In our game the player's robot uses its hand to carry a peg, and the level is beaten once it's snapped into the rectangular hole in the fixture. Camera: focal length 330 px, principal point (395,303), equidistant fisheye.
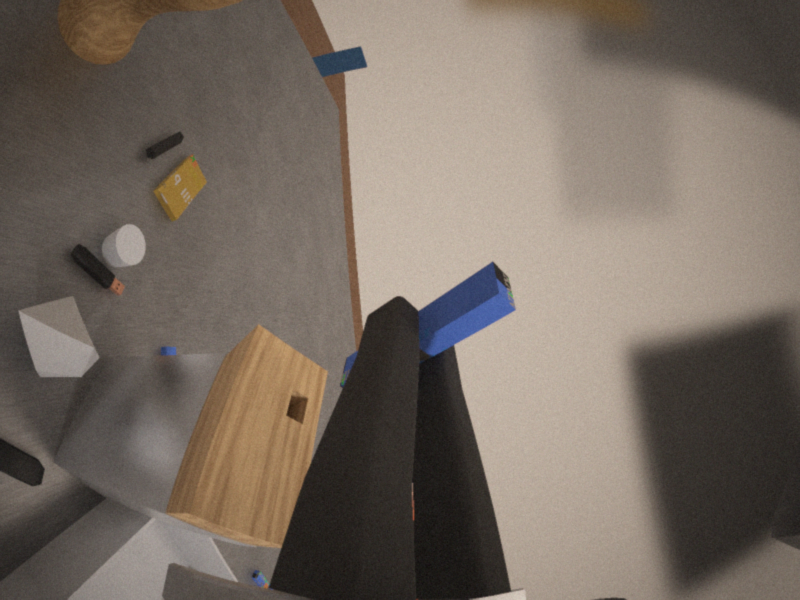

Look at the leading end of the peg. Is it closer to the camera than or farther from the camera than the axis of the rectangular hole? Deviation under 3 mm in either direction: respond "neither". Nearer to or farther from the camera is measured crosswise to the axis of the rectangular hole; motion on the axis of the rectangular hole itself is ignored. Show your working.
Leading end at (351,376), rectangular hole at (297,406)
Gap along the axis ≈ 39.3 mm
Pushed straight in, it lands at (290,408)
Its miss has a component of 7.3 px closer to the camera
Scale that way ≈ 1.73 px/mm
Offset = 7.3 / 1.73 = 4.2 mm
Answer: closer
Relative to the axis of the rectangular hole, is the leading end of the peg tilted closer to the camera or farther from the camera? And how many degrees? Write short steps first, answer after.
If it were straight, the peg would be seen about 50° from end-on
It's seen about 42° from end-on
Its back end leans 50 - 42 = 8° closer to the camera, so its leading end points farther from the camera
Answer: farther, 8°
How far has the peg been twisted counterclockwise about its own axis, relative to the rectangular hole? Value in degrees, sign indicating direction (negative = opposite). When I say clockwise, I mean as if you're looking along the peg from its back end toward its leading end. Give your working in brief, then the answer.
Across its leading end, its midline runs from (343,371) to (359,380)
Matched to the rectangular hole, that would run from (343,371) to (359,380)
So it's rolled about 0°
Answer: 0
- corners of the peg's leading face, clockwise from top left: (346,357), (361,366), (356,395), (339,386)
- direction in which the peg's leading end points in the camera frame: [-0.67, 0.48, 0.56]
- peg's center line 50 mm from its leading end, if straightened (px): (471,308)
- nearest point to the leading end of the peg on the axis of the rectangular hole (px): (358,374)
